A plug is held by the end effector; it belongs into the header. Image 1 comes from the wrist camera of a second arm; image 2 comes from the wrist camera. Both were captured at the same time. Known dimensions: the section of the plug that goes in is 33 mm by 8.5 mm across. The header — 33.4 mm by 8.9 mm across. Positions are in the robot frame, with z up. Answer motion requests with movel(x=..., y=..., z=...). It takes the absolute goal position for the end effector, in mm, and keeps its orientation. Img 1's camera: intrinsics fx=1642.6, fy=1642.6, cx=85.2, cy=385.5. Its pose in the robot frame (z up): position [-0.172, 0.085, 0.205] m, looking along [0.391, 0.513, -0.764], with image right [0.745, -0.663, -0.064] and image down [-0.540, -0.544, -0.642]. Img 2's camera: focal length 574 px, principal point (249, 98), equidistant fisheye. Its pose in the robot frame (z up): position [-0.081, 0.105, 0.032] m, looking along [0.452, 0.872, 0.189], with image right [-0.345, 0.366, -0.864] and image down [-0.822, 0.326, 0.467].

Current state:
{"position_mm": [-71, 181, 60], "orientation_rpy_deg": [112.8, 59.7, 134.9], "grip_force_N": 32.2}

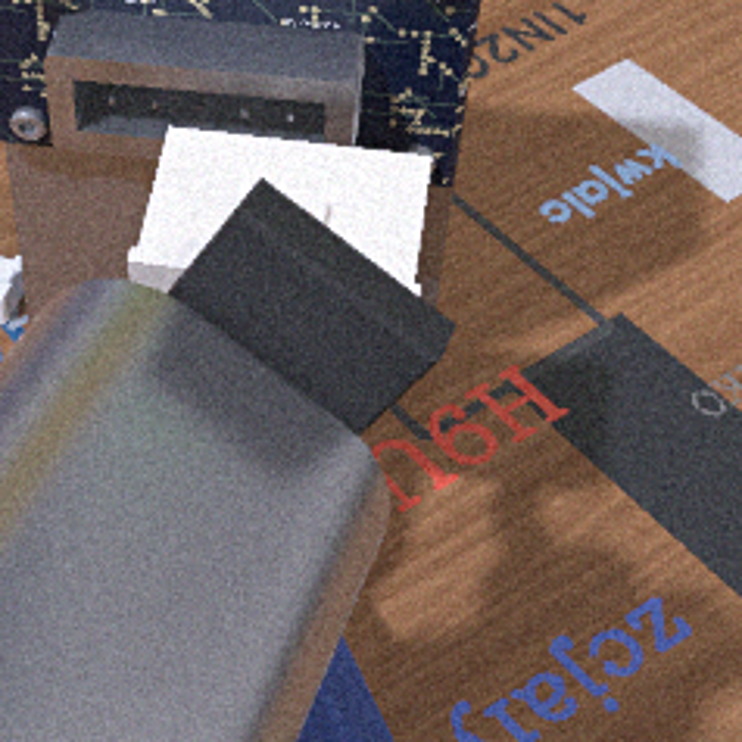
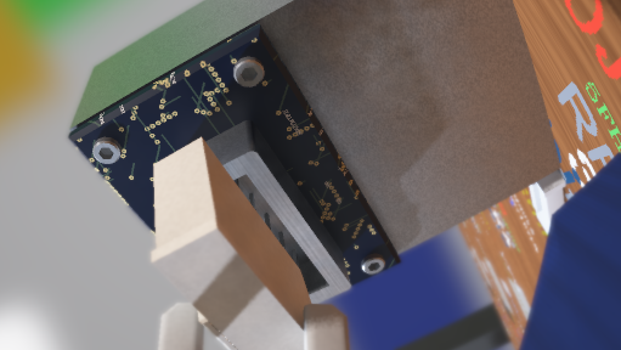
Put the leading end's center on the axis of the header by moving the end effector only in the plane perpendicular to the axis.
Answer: movel(x=-79, y=192, z=60)
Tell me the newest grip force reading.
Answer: 32.2 N
